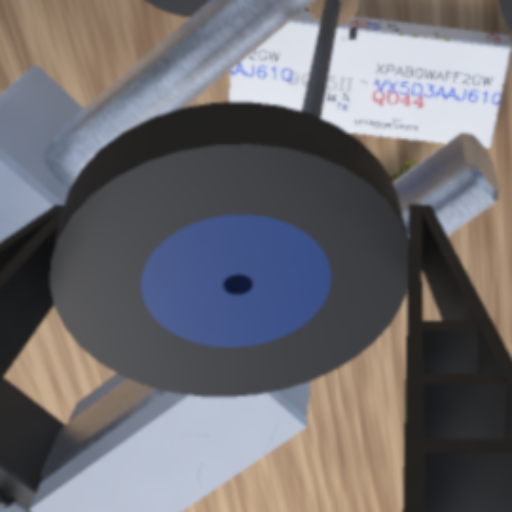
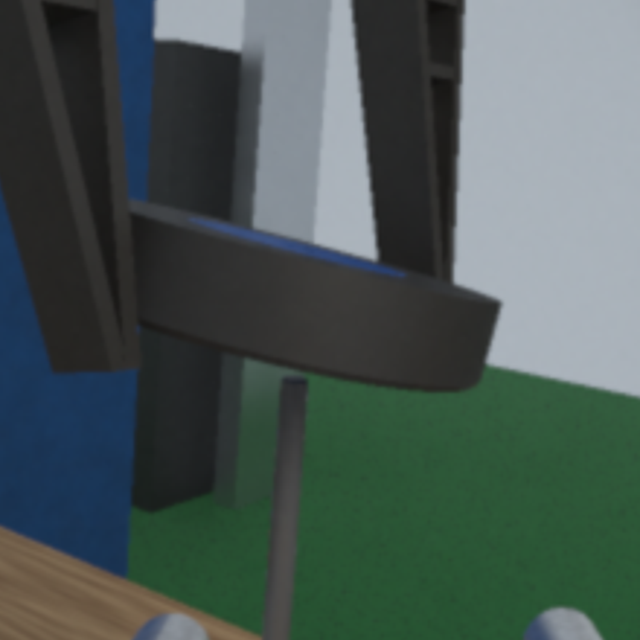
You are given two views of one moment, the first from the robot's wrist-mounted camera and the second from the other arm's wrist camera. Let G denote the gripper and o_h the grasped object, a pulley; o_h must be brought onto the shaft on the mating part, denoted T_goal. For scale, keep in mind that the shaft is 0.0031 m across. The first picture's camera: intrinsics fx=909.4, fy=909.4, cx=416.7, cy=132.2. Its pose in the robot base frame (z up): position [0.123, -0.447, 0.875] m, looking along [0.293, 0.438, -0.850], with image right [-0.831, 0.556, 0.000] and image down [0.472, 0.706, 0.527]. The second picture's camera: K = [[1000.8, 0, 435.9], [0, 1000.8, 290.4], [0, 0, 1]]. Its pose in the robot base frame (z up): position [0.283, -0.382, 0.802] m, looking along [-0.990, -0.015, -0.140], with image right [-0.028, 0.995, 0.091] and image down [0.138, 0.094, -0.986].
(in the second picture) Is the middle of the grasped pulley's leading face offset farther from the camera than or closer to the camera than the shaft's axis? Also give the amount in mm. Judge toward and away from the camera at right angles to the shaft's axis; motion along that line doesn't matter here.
Closer, 8 mm

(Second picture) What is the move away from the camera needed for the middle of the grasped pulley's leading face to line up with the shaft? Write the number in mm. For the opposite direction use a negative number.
8

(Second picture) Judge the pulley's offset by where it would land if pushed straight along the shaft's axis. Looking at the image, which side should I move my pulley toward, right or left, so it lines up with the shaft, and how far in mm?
Right, 2 mm

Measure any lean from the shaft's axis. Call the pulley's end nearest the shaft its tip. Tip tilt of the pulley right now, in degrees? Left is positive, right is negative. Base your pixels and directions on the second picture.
+10°

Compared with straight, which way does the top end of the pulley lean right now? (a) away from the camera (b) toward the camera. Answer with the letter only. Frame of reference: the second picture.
a

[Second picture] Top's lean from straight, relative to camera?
4° away from the camera.
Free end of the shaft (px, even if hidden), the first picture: (298, 180)
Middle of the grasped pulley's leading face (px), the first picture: (237, 234)
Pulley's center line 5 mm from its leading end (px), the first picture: (237, 261)
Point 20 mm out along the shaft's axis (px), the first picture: (278, 281)
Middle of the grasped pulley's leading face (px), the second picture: (276, 332)
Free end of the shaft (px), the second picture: (295, 377)
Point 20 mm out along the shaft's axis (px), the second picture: (308, 197)
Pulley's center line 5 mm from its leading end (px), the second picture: (289, 285)
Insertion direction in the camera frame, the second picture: [-0.09, 0.99, 0.14]
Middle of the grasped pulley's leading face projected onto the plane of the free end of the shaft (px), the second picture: (272, 394)
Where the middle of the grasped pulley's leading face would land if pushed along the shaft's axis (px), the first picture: (245, 204)
